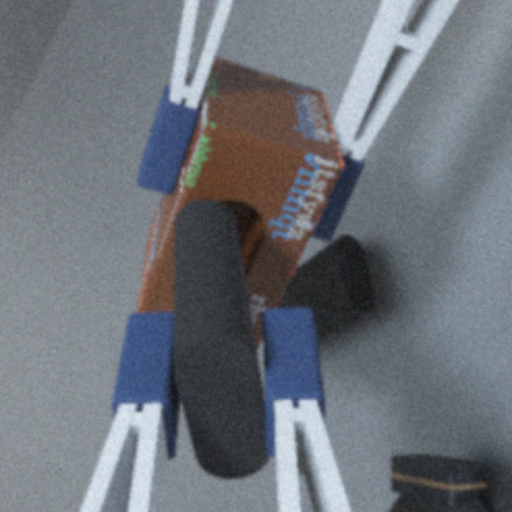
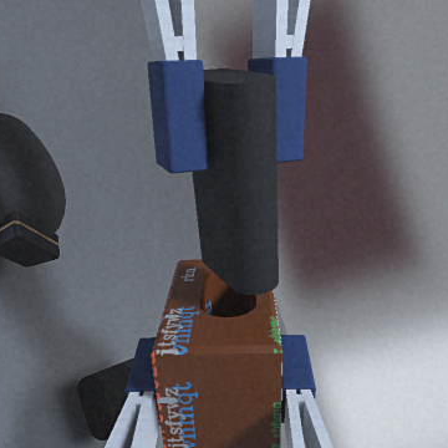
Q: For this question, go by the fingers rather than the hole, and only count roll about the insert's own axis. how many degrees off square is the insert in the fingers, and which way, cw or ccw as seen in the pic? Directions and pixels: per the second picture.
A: 7° ccw

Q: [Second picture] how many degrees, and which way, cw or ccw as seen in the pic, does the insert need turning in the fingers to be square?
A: 7° cw

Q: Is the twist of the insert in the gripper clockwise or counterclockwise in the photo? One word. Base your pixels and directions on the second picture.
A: counterclockwise

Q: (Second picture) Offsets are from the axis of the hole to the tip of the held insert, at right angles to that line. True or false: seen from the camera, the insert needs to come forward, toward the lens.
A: False

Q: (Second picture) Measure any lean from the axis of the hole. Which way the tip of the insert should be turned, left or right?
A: It should be turned to the left.

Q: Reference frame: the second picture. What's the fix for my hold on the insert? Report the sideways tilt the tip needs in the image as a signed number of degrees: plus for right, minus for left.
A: -2°

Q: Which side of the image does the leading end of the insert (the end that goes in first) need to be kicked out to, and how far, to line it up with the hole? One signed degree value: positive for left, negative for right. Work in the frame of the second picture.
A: 2°

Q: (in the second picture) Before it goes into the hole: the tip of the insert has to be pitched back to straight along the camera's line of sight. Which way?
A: Toward the lens

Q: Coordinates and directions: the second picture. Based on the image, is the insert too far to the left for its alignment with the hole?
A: No

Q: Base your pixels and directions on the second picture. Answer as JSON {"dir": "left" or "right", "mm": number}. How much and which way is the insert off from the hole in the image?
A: {"dir": "right", "mm": 3}

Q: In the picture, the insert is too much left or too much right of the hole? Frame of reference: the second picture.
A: Too much right

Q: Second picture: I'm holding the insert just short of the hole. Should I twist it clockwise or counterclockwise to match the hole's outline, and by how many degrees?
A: Clockwise, 28 degrees.
